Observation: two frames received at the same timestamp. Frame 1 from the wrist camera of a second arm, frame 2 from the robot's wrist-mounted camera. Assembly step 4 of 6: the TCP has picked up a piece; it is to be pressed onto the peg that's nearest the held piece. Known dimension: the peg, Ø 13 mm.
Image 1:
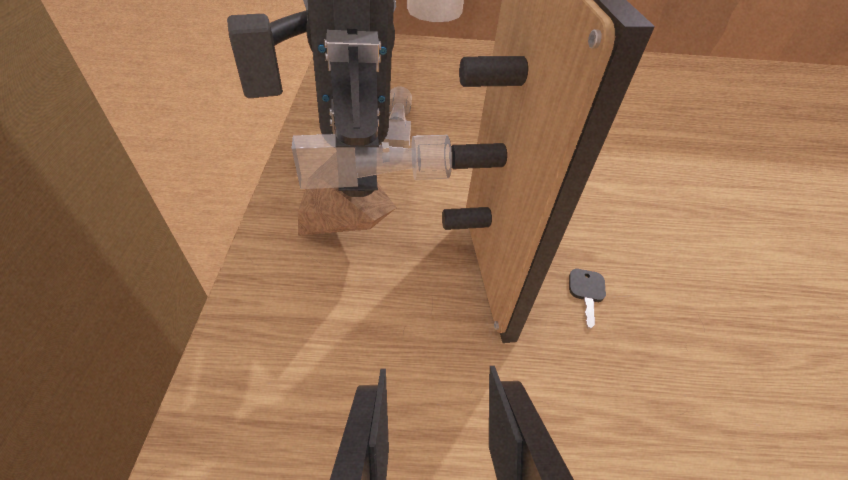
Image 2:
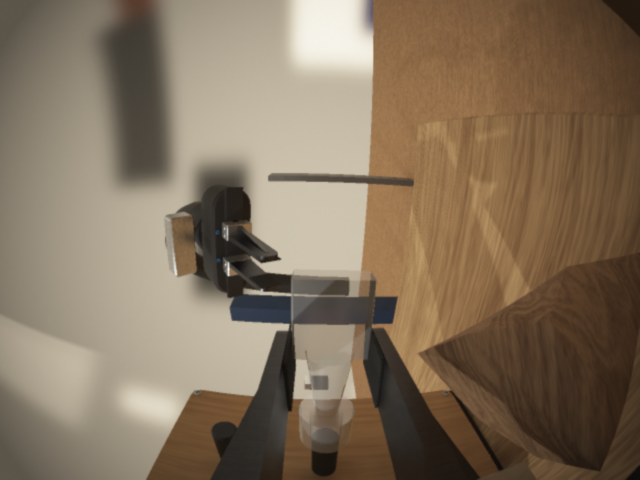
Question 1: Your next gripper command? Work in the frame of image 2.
It's lined up and straight, so slide it straight on.
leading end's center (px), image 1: [447, 156]
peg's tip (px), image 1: [451, 157]
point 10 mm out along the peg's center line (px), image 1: [432, 157]
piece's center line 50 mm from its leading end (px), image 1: [353, 160]
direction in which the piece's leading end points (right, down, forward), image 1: [0.99, -0.06, 0.12]
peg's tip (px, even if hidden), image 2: [325, 436]
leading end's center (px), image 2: [325, 434]
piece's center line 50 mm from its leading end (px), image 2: [330, 348]
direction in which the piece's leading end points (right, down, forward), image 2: [-0.03, 0.98, 0.19]
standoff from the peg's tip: 1.8 mm
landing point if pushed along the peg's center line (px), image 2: [325, 436]
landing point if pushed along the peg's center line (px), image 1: [451, 156]
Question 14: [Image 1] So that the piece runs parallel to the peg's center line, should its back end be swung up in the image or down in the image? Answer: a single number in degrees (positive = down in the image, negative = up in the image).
0
